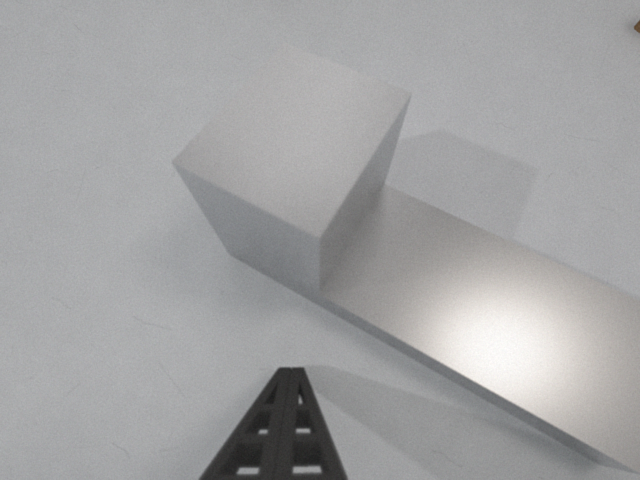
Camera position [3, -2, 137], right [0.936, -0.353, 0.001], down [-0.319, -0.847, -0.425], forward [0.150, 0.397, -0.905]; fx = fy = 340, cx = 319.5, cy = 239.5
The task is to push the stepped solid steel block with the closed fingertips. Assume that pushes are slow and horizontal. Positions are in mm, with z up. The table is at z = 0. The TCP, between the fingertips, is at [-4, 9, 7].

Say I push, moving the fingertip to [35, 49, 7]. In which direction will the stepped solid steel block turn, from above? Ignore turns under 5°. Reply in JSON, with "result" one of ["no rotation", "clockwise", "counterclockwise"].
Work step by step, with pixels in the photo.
The push goes from [291, 372] to [348, 243].
In the photo, it goes mostly up.
The center of mass is at [374, 237]. Projected to the push's height, it's at [368, 254].
The push's line passes left of the center of mass.
Pushing up, left of the center of mass, turns it clockwise.
Answer: {"result": "clockwise"}
